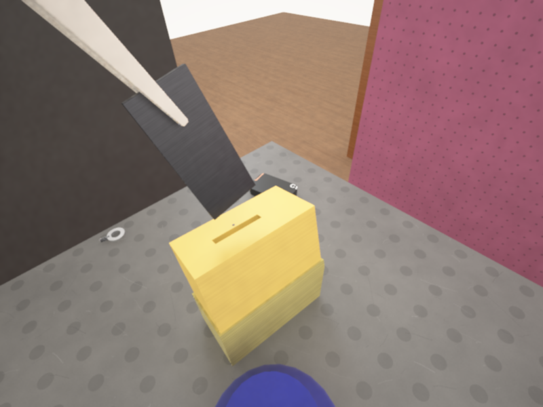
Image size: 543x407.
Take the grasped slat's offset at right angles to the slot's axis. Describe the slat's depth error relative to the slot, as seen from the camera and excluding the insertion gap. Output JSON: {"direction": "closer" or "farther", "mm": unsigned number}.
{"direction": "farther", "mm": 2.2}

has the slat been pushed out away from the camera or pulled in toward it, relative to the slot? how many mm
pushed out away from the camera, 2.2 mm

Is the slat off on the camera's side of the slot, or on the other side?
the other side

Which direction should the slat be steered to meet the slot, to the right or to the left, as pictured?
It should be steered to the left.

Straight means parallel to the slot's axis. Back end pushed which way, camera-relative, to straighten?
Away from the camera.

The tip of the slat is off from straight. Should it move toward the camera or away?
toward

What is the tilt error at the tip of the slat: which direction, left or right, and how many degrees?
Right, 14°

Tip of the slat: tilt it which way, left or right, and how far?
14° to the left
